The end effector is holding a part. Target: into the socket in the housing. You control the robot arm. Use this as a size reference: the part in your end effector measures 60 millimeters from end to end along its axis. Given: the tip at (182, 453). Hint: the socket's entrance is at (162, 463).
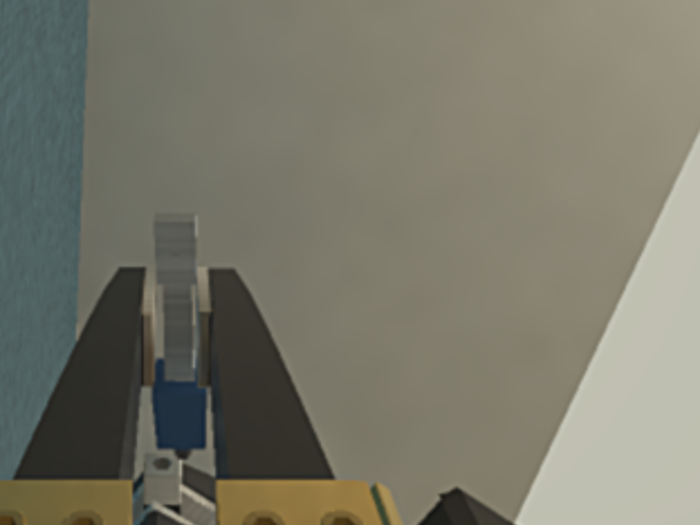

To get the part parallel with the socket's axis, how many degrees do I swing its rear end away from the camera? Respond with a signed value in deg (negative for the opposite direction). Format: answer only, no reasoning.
+9

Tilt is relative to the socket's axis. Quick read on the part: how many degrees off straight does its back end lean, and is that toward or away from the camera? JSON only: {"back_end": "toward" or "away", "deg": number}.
{"back_end": "toward", "deg": 9}

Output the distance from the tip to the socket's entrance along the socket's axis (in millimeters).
3.0

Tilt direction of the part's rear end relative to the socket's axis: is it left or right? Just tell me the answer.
left

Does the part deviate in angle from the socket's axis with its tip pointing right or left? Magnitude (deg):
2° right

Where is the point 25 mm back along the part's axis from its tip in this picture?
(179, 364)

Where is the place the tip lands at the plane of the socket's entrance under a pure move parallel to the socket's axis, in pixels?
(182, 465)

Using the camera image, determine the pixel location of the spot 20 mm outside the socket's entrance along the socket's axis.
(162, 383)

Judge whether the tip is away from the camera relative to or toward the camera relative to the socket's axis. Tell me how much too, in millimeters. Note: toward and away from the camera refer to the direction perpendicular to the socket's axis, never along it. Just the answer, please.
0.7 mm toward

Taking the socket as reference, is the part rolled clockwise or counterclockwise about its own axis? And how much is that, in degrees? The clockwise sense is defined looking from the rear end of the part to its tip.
Unclear from this view: probably between 28° clockwise and 14° counterclockwise. I'd look again from closer, or from another side.
